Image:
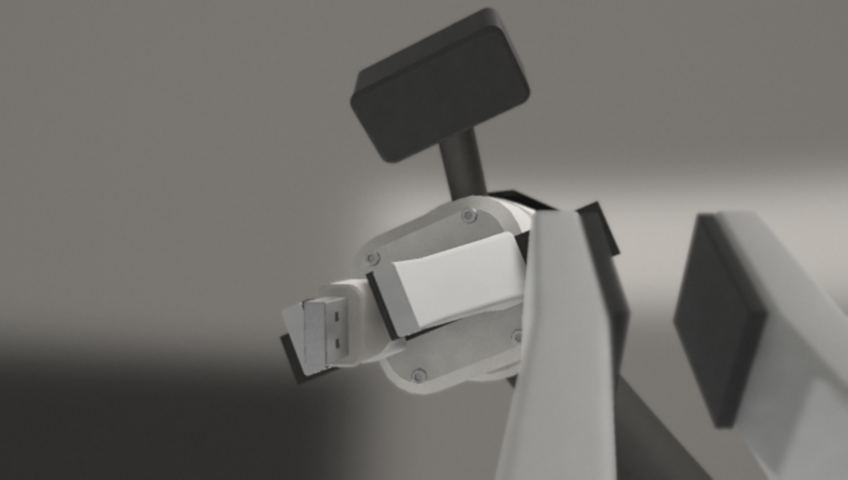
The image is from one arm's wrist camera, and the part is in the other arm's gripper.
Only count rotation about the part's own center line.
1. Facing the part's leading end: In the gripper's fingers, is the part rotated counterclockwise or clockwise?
Clockwise
